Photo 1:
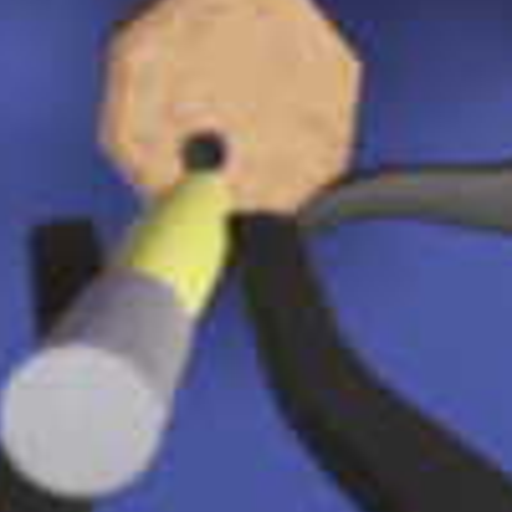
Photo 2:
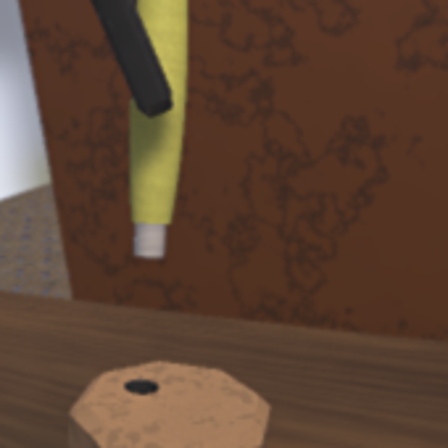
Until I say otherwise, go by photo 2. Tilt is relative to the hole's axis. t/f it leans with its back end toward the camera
false

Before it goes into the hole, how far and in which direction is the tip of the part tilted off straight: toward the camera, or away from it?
10.9° toward the camera

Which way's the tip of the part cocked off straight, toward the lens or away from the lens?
Toward

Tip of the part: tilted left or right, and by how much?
Left by 1.5°

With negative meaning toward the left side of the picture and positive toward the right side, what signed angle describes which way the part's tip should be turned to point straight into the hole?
+1.5°

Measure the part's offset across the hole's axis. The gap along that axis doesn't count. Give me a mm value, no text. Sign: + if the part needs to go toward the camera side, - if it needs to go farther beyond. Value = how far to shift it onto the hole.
2.1

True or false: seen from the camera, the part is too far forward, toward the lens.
False
